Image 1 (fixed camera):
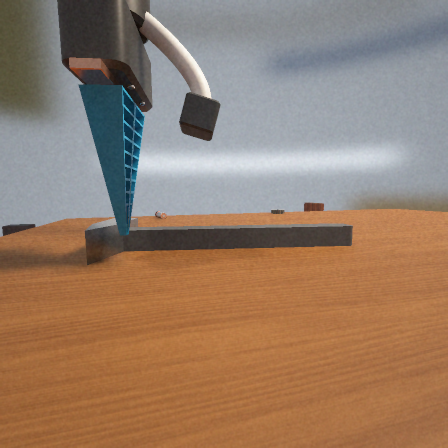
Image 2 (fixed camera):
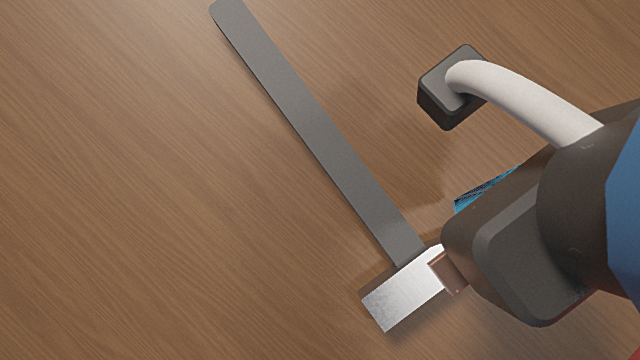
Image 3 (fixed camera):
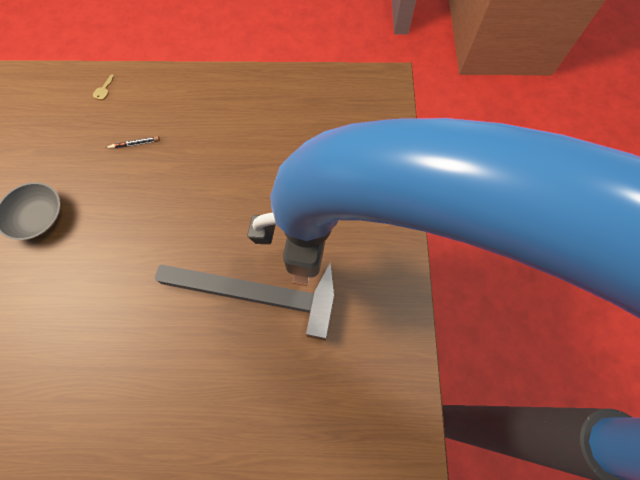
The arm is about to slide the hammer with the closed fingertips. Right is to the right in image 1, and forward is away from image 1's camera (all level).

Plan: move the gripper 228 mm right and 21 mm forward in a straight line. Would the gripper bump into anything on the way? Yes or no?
No
